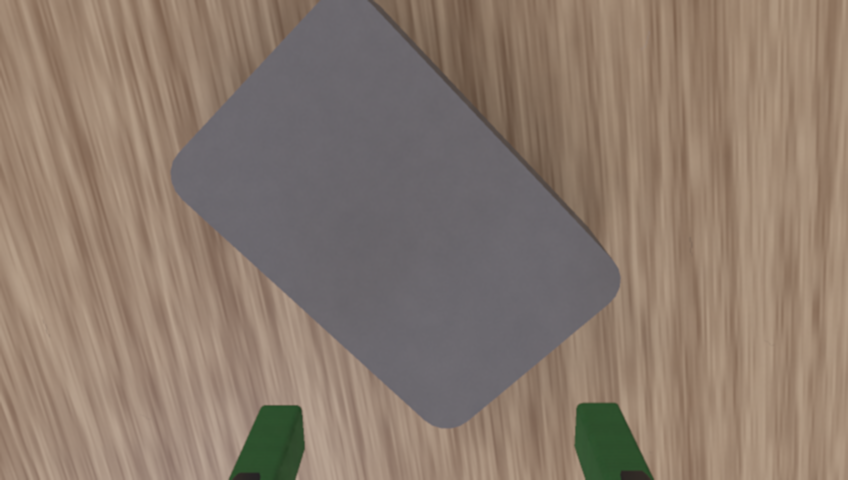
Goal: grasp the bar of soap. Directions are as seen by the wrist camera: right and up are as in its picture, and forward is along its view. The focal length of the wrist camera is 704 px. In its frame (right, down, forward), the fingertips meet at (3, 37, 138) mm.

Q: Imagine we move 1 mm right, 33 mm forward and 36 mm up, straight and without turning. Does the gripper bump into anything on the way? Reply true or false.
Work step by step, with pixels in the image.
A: Path of the gripper's tip: (439, 426) to (440, 242)
Height above the table: 49 mm to 7 mm
After 28 mm, a finger hits the bar of soap at (561, 329).
Answer: true
